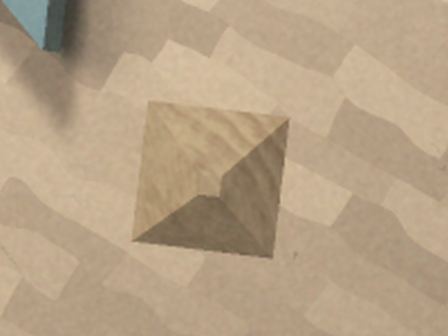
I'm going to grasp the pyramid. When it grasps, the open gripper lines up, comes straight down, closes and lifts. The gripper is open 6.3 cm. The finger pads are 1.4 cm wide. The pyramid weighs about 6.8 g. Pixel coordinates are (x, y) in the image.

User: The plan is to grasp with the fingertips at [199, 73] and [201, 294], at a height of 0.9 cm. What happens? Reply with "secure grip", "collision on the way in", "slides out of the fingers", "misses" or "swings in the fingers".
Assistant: slides out of the fingers
